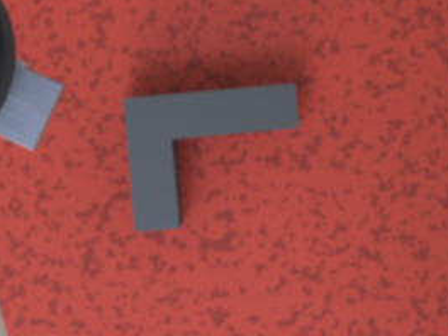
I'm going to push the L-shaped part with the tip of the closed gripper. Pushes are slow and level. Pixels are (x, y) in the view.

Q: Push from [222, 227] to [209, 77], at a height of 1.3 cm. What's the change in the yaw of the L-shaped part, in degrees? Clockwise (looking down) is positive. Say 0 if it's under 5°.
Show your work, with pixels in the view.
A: In the view, it goes mostly up.
The center of mass is at [193, 137].
The push's line passes right of the center of mass.
Pushing up, right of the center of mass, turns it counterclockwise.
Answer: -25
